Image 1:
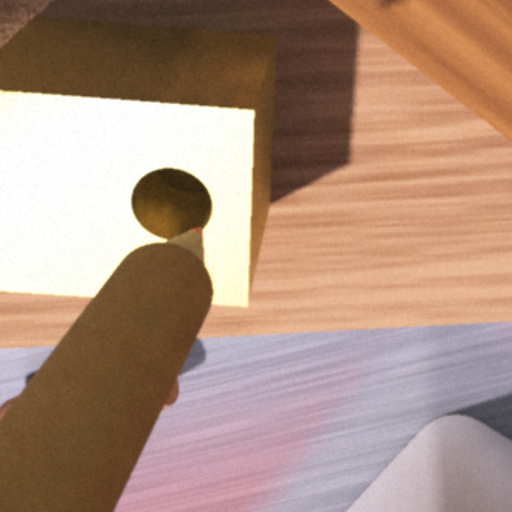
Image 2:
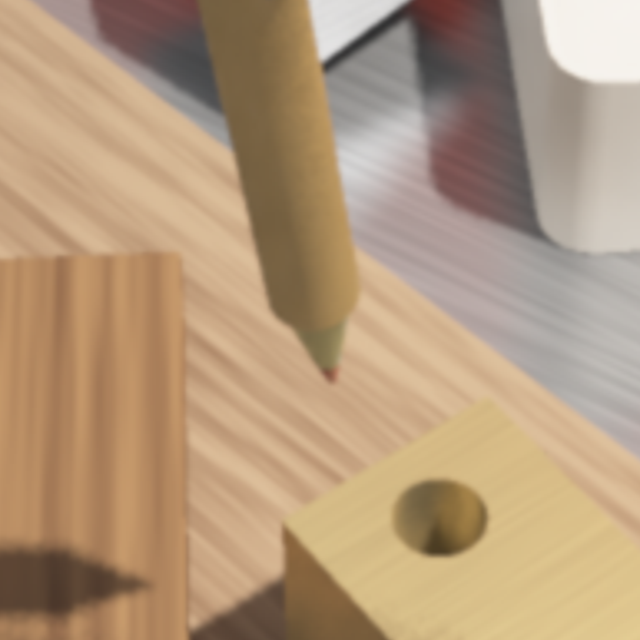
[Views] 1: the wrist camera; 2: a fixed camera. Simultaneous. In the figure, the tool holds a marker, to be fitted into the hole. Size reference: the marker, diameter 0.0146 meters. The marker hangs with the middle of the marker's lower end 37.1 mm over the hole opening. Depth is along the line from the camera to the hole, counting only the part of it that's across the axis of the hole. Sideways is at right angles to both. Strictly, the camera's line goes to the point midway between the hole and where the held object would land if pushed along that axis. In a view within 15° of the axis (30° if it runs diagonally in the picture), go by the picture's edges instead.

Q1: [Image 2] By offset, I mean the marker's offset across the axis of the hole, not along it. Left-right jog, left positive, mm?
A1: -18 mm

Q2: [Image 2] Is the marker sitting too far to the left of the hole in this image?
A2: Yes

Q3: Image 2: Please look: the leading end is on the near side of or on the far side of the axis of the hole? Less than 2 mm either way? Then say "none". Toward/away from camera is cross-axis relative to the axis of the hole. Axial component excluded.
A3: none

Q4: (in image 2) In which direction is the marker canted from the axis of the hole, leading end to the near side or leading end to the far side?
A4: far side

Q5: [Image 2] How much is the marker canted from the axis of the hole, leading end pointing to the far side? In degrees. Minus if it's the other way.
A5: +7

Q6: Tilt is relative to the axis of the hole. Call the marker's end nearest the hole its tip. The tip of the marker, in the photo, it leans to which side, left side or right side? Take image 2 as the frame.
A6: right

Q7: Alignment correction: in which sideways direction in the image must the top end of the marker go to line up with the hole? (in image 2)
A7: Right
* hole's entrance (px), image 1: x=171, y=204
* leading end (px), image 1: x=198, y=231
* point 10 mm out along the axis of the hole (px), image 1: x=162, y=227
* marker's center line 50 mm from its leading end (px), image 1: x=119, y=361
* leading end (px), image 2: x=332, y=380
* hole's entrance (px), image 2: x=439, y=517
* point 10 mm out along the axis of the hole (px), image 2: x=440, y=482
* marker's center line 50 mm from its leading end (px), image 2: x=295, y=202
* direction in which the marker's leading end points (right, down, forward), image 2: [0.08, 0.52, 0.85]
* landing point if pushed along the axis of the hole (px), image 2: x=334, y=515
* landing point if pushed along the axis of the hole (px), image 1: x=228, y=145
